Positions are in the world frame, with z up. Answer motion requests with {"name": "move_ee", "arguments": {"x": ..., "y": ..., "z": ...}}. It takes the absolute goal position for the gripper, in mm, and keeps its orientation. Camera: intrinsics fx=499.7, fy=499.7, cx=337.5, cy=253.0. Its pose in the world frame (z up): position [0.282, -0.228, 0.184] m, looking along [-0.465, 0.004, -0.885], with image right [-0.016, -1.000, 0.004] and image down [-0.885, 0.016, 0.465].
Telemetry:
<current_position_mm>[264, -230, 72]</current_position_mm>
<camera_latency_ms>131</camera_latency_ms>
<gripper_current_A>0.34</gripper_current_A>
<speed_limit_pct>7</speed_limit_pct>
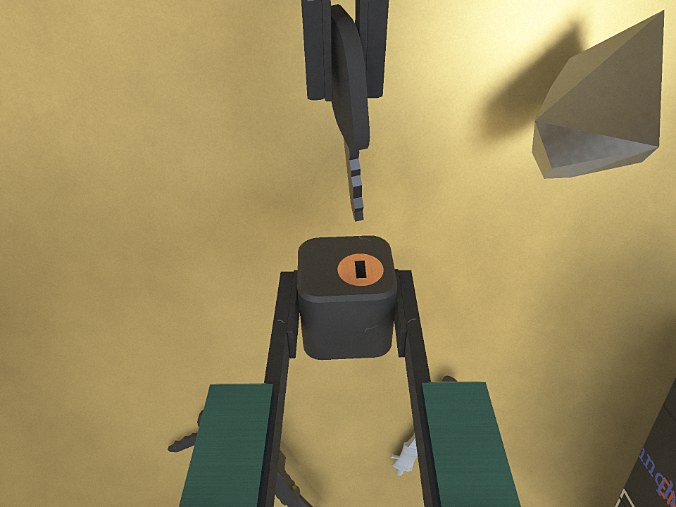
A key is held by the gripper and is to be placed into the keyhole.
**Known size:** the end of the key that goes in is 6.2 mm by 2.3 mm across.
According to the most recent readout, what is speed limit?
7%
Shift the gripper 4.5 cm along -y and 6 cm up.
{"name": "move_ee", "arguments": {"x": 264, "y": -275, "z": 132}}
